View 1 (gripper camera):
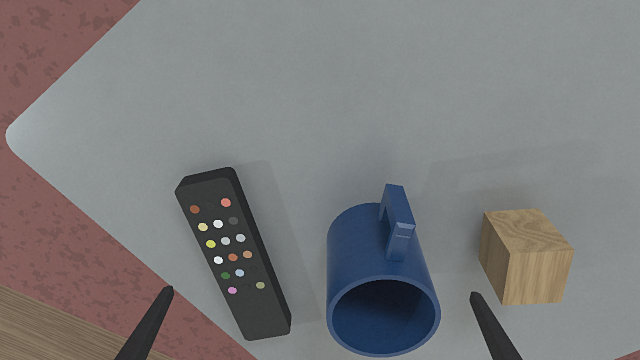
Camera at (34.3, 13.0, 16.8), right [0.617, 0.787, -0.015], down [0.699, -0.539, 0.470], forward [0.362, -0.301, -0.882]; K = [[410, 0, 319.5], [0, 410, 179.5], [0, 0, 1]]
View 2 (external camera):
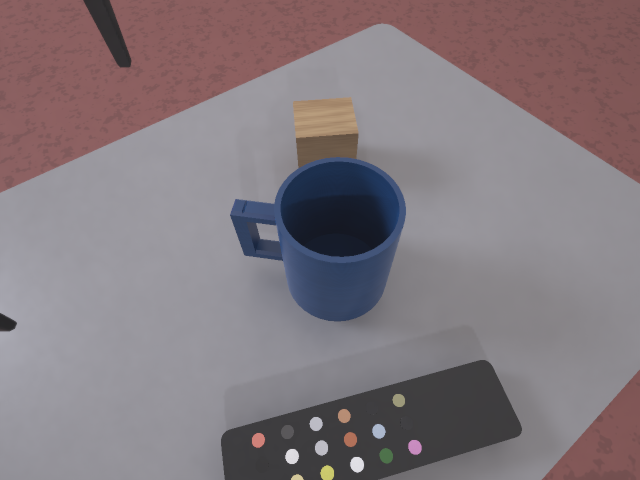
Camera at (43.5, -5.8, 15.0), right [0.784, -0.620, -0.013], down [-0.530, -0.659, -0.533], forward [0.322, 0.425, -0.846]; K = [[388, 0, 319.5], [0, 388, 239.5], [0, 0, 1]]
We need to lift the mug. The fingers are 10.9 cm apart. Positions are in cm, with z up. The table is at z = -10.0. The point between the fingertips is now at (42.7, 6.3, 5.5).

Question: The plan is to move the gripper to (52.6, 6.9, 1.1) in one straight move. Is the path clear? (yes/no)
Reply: yes

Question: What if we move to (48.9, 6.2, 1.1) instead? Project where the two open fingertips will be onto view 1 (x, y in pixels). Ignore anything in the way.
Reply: (289, 303) and (500, 307)

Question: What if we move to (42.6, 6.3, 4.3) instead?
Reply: (181, 266) and (459, 271)

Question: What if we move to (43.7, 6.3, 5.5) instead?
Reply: (192, 305) and (482, 311)

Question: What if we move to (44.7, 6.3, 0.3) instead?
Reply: (237, 241) and (457, 245)
